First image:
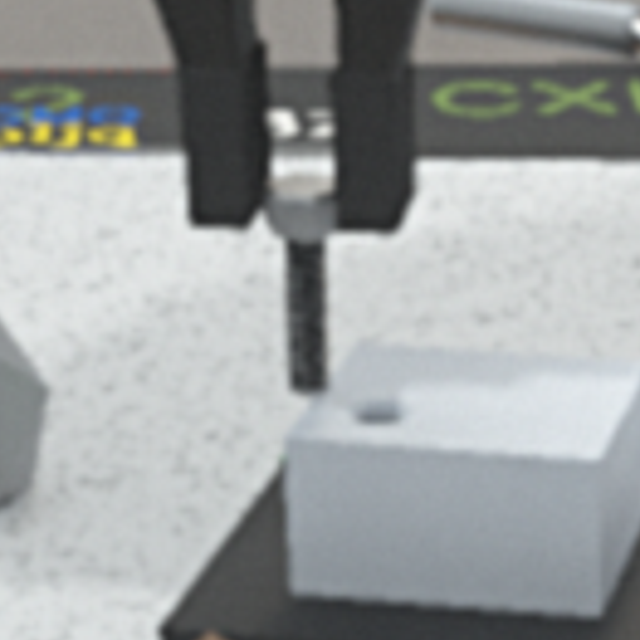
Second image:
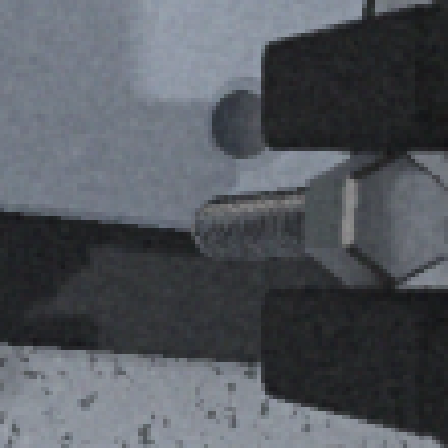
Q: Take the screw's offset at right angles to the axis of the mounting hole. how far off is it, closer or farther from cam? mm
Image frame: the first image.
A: farther, 5.6 mm
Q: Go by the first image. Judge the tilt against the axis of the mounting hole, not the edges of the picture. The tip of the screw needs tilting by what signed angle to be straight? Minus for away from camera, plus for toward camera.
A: +3°
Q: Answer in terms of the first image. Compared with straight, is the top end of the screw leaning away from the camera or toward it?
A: Toward
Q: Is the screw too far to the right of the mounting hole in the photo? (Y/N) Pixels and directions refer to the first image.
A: N
